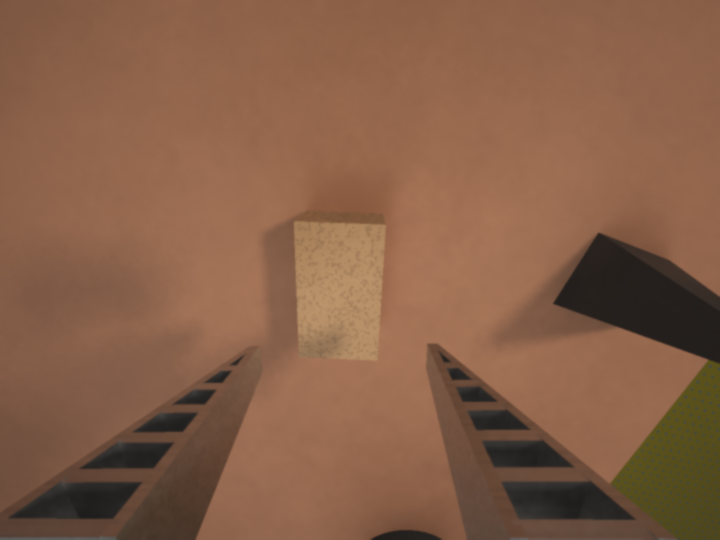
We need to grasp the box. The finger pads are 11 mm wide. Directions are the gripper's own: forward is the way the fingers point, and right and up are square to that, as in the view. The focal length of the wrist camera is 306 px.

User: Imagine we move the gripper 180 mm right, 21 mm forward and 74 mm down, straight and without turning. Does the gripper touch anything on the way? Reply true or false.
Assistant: false
